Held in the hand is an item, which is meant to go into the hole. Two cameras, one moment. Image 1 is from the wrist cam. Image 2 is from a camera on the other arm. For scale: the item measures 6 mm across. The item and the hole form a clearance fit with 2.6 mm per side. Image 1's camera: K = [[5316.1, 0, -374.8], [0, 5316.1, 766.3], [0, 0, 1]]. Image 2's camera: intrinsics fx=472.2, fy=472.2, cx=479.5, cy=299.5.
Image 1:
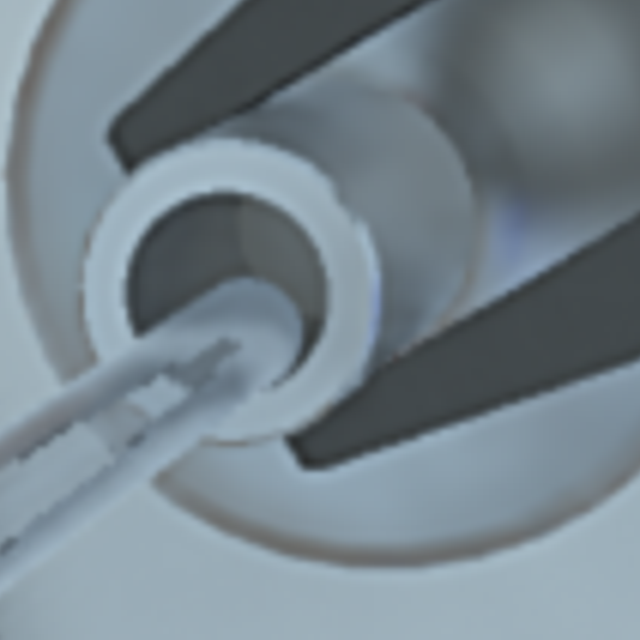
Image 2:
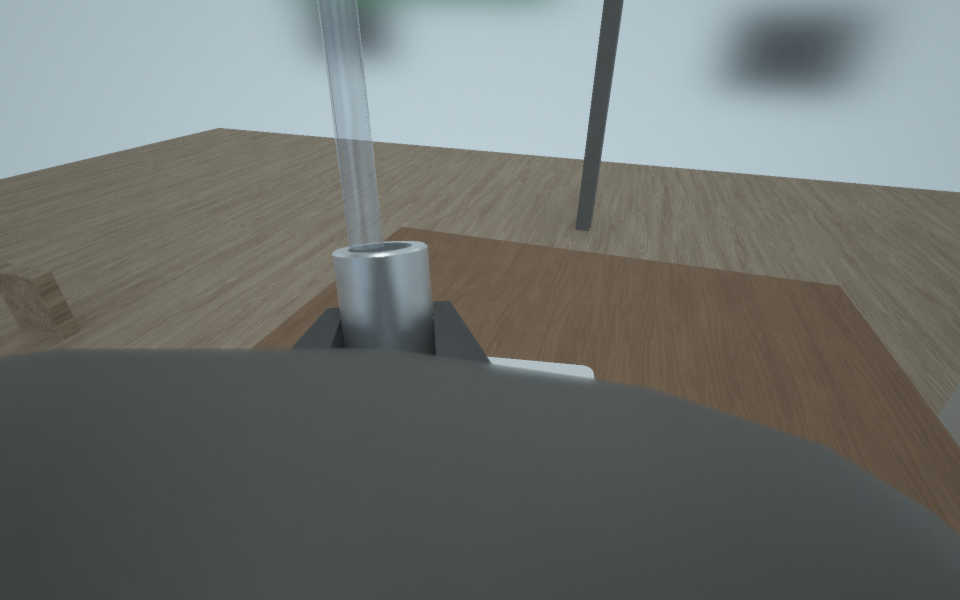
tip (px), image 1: (247, 333)
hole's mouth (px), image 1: (226, 294)
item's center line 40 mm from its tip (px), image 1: (72, 457)
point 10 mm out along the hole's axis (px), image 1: (186, 321)
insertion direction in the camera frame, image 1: [0.31, -0.22, 0.92]
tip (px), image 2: (366, 247)
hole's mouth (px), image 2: (380, 247)
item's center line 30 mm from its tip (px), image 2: (344, 61)
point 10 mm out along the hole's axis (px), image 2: (373, 189)
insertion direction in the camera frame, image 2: [0.06, 0.97, 0.25]
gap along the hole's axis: 0.1 mm
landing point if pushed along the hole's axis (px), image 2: (366, 248)
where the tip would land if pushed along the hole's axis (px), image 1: (248, 333)
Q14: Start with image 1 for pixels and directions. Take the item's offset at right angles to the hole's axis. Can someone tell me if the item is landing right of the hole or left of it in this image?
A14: It's landing right of it.
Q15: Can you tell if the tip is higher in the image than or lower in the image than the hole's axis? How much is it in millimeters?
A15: lower, 2.0 mm
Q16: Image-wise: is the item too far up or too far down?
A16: Too far down
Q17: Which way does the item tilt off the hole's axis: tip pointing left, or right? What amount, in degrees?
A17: 0°
